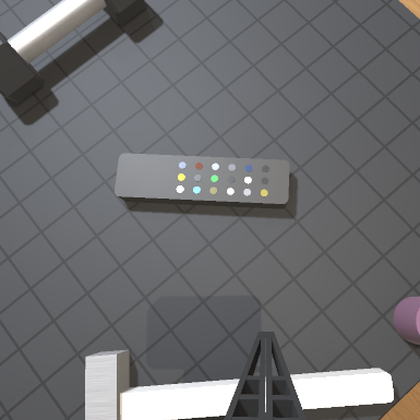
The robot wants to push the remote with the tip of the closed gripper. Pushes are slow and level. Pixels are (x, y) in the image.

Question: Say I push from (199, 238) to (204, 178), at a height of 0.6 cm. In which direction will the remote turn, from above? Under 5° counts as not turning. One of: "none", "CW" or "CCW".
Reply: none
